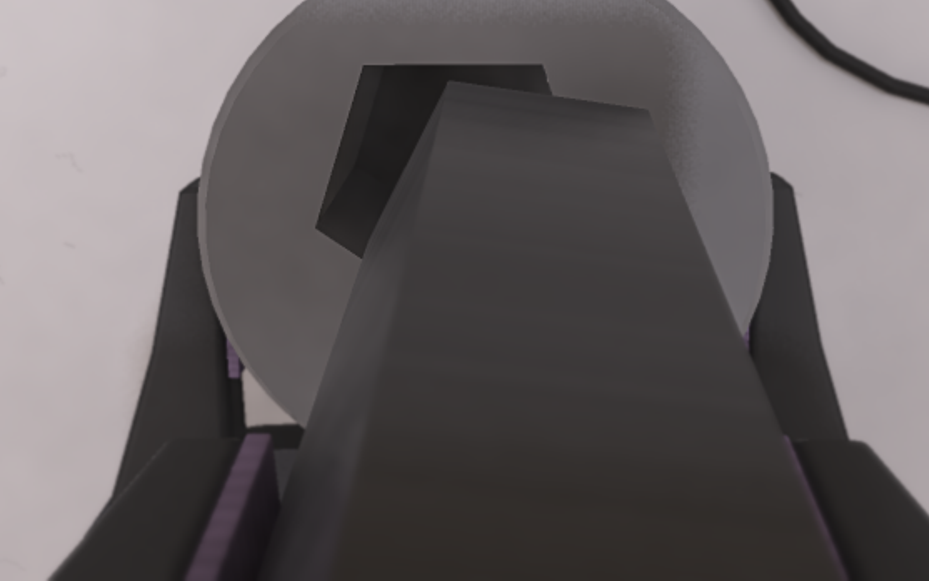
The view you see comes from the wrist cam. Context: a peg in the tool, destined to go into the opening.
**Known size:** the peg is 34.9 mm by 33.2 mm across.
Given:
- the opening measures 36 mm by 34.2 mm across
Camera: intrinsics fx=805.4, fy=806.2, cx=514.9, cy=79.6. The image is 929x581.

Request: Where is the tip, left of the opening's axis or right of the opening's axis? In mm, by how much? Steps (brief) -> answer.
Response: Tip at (527, 216), opening at (454, 183)
Gap along the axis ≈ 12.2 mm
Pushed straight in, it lands at (523, 184)
Its miss has a component of 69.0 px right
Scale that way ≈ 7.84 px/mm
Offset = 69.0 / 7.84 = 8.8 mm
Answer: right, 8.8 mm
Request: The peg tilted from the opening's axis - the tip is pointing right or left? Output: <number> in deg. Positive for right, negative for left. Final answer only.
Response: 1
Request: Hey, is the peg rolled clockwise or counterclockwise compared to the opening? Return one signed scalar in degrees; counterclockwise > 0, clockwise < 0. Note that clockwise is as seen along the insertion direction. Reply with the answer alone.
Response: -9
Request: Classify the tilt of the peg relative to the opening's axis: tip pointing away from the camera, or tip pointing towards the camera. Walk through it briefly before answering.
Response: If it were straight, the peg would be seen about 20° from end-on
It's seen about 29° from end-on
Its back end leans 29 - 20 = 9° away from the camera, so its tip points towards the camera
Answer: towards
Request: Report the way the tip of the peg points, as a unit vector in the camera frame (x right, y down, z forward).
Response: [0.00, -0.33, 0.94]
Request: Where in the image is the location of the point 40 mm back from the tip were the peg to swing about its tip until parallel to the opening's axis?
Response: (551, 429)
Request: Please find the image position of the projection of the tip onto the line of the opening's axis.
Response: (449, 215)
